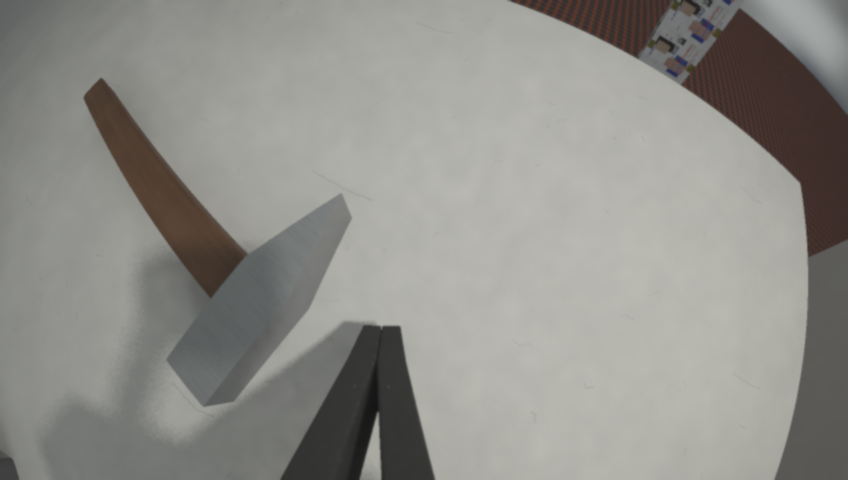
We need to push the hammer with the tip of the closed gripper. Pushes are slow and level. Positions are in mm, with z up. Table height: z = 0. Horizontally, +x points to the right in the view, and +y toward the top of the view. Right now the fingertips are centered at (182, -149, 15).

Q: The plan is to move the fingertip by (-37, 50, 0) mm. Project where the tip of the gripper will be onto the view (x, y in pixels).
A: (287, 204)

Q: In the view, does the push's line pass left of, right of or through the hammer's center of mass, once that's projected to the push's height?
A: Right of it

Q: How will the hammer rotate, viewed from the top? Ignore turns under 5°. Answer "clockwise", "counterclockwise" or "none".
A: counterclockwise
